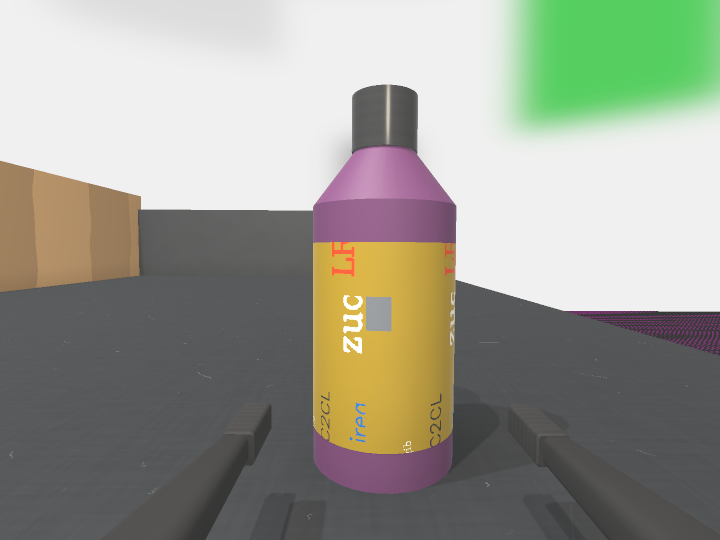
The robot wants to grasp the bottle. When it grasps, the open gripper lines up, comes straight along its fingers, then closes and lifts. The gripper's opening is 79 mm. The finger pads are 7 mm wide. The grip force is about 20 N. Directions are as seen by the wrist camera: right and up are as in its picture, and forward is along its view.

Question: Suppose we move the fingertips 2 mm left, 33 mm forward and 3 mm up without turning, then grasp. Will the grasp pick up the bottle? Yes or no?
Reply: Yes

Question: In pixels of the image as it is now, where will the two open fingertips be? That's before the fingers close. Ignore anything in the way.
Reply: (285, 378) and (473, 379)

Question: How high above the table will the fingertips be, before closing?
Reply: 35 mm
